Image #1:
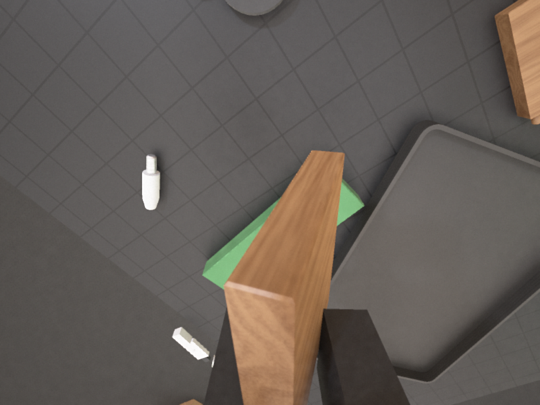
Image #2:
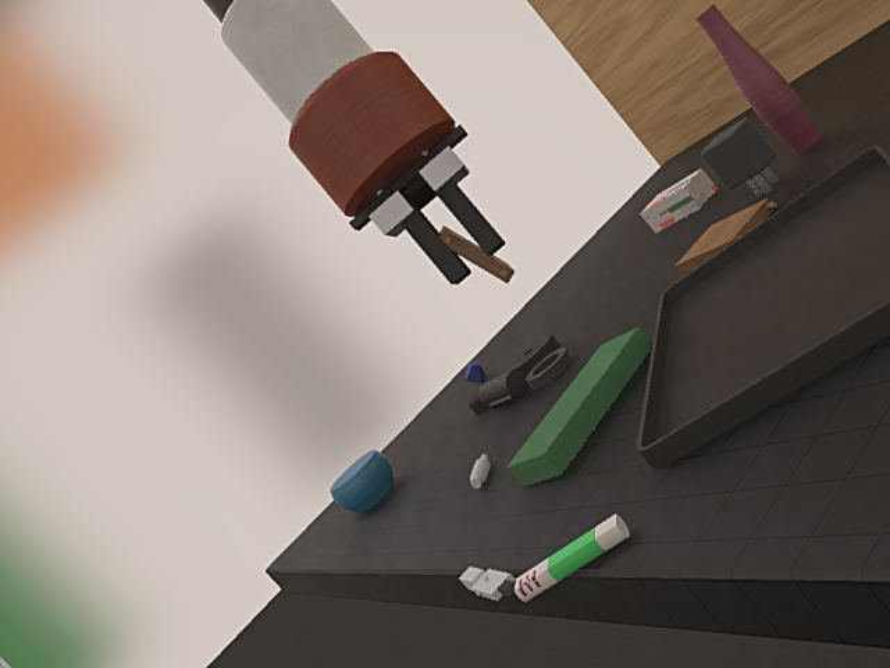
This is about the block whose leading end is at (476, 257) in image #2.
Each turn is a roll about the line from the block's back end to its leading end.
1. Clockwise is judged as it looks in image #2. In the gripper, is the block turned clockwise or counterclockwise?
counterclockwise
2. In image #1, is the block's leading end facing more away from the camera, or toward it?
away
